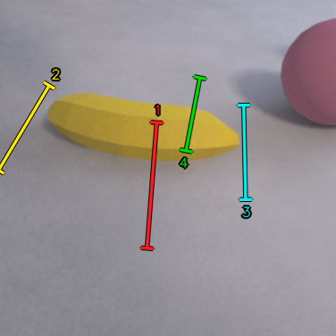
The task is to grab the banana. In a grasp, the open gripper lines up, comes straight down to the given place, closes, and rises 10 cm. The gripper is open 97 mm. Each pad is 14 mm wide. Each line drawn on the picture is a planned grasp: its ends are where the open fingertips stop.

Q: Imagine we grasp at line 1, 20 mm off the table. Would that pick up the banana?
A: No
